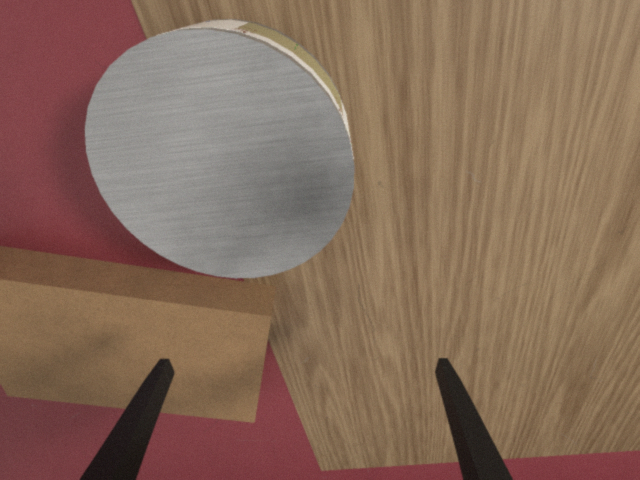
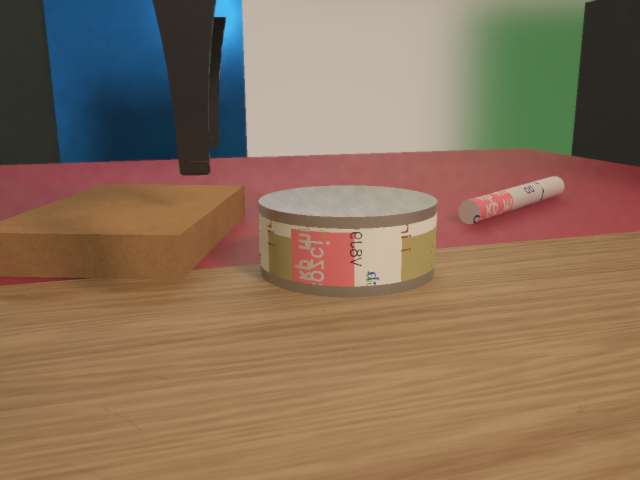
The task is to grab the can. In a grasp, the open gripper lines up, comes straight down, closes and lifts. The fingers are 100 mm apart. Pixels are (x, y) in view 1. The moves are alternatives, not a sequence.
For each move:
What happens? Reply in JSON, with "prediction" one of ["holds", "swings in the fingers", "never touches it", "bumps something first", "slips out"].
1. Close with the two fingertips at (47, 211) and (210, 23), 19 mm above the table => {"prediction": "bumps something first"}
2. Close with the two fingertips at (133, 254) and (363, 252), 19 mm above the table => {"prediction": "slips out"}
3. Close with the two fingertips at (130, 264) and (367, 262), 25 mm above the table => {"prediction": "slips out"}
